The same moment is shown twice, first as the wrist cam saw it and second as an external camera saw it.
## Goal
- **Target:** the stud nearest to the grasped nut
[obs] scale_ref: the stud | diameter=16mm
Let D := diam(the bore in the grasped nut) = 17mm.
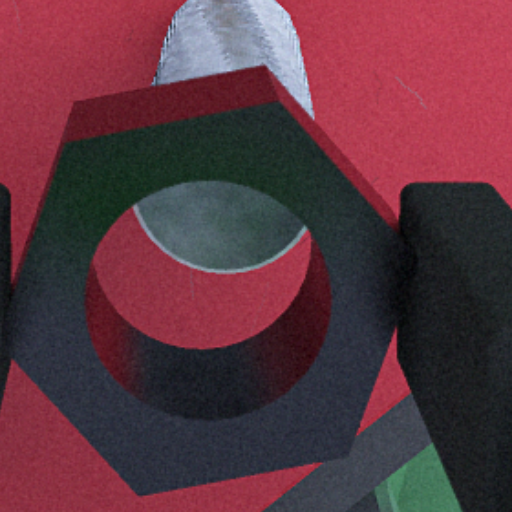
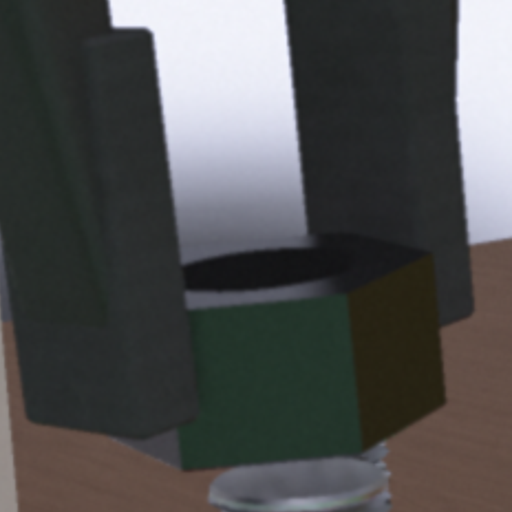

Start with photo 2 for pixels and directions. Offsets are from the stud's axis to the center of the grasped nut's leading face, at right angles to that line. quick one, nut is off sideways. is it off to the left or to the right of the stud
to the left

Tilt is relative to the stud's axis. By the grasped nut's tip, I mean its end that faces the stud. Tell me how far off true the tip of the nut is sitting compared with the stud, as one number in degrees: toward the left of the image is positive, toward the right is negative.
-3°

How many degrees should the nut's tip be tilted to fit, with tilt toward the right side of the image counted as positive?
-3°

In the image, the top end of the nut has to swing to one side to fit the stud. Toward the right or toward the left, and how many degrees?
Toward the right, 3°

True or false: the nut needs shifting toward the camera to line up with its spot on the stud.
True

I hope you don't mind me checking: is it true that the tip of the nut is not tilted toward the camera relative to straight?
Yes
